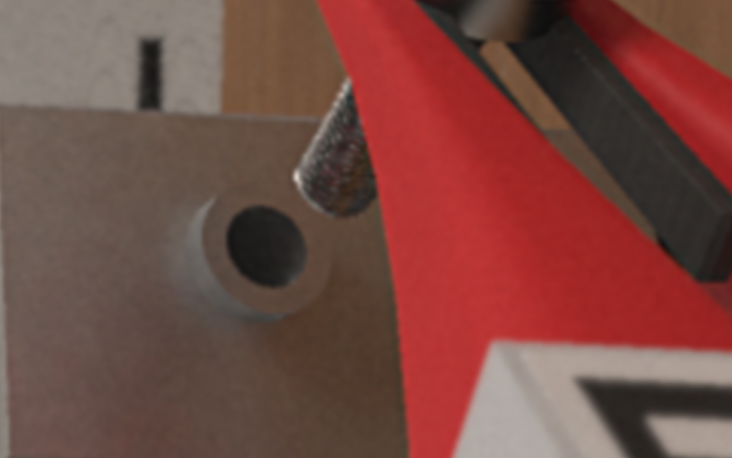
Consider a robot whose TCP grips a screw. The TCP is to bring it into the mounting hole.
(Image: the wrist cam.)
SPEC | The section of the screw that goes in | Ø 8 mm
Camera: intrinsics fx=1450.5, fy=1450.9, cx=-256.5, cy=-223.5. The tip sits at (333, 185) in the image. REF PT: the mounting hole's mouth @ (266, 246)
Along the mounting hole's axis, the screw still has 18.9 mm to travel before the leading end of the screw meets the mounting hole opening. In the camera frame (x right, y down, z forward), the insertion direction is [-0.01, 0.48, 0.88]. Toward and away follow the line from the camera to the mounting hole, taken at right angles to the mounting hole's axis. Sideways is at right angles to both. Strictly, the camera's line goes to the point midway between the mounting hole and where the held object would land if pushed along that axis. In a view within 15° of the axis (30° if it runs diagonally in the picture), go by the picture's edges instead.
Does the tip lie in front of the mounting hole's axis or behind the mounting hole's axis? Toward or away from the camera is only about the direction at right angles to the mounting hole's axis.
Behind
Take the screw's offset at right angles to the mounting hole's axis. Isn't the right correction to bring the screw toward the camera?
Yes
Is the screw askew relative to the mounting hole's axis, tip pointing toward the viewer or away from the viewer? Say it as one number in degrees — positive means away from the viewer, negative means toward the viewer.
-7
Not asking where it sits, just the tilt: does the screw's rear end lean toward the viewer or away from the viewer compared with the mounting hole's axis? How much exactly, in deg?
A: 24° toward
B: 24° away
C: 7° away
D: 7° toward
C
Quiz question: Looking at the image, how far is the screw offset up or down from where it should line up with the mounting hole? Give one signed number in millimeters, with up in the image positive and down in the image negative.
+2 mm
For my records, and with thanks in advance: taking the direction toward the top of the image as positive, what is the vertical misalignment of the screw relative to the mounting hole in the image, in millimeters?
+2 mm
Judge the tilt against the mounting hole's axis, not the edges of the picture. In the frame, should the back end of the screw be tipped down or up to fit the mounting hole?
down
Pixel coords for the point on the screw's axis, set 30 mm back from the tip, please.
(438, 24)
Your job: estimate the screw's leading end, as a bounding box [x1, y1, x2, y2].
[295, 152, 371, 220]
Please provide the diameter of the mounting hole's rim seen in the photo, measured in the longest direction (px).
89 px
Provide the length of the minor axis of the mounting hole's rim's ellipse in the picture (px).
74 px
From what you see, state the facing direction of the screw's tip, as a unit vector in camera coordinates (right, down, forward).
[-0.02, 0.68, 0.73]
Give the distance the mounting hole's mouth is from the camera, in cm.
18.5 cm
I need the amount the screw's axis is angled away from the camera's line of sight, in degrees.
35°
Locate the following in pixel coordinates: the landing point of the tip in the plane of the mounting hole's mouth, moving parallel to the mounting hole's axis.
(273, 223)
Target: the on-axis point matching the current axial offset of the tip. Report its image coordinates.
(326, 210)
